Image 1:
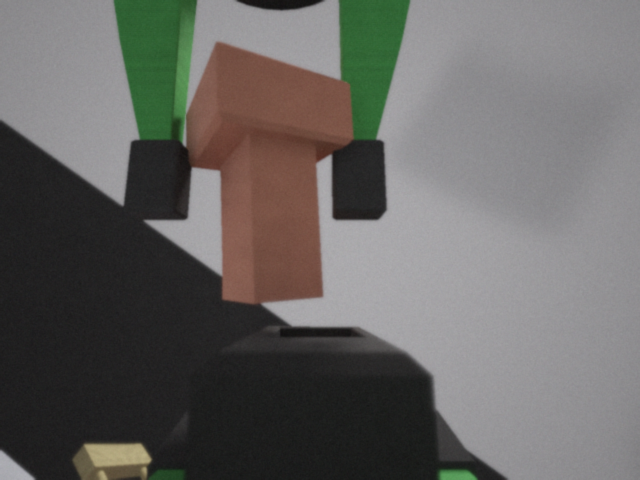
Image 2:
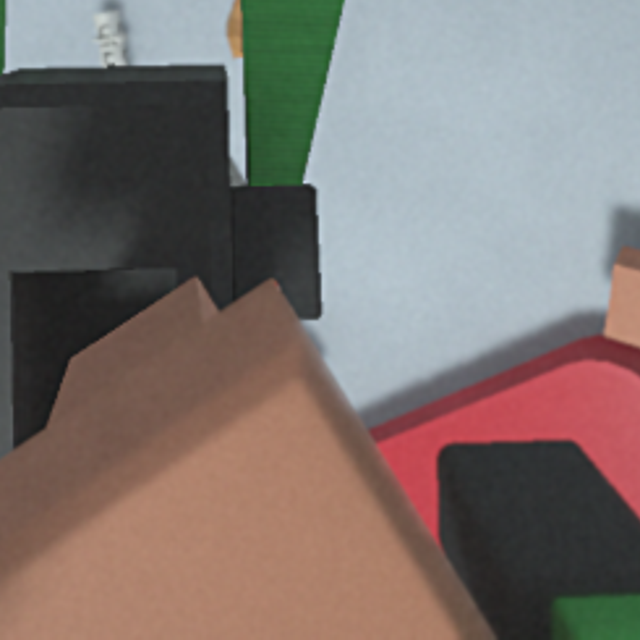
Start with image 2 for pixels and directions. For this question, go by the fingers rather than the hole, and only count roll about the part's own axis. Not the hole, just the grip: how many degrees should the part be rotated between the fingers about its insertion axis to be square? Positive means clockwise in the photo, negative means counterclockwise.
31°
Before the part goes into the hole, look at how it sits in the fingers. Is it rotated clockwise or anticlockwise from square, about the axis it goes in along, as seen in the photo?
It's rotated anticlockwise from square.
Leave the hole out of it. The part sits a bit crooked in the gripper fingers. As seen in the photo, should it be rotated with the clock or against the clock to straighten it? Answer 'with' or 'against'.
with
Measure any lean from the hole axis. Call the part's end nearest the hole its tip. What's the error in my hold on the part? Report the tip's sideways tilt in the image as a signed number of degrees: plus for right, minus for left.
-2°
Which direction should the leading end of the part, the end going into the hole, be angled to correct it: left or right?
right
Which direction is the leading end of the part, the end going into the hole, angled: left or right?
left
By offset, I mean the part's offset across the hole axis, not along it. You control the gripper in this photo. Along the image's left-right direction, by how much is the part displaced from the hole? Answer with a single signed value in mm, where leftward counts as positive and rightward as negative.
-9 mm
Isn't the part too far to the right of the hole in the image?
Yes
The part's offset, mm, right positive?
9 mm
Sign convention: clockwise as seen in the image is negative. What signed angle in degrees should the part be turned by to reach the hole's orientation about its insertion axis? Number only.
-31
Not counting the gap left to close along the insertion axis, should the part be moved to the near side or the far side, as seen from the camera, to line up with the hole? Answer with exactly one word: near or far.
far
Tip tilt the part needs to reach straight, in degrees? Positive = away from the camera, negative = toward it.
-5°
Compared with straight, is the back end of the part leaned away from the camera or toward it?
Toward the camera
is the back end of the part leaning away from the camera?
no
